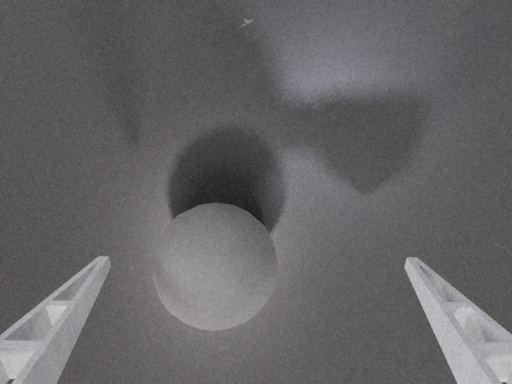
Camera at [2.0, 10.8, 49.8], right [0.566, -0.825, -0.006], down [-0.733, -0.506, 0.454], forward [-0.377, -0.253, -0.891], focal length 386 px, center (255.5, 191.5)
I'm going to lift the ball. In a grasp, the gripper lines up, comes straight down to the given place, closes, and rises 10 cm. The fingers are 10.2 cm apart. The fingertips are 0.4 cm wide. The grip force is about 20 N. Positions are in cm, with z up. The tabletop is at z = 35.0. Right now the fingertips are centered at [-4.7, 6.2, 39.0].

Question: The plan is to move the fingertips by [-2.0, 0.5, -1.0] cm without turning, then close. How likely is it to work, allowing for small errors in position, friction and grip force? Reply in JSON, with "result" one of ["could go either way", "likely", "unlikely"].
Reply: {"result": "likely"}

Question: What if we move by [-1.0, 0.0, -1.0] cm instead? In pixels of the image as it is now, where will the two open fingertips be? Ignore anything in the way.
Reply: [108, 261] and [378, 262]

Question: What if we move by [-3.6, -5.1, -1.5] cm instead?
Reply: [192, 347] and [420, 348]

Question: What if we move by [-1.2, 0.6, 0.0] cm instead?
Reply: [80, 276] and [369, 277]

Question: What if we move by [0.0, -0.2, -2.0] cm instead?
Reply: [132, 231] and [391, 232]

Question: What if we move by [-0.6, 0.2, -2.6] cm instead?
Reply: [122, 229] and [371, 230]
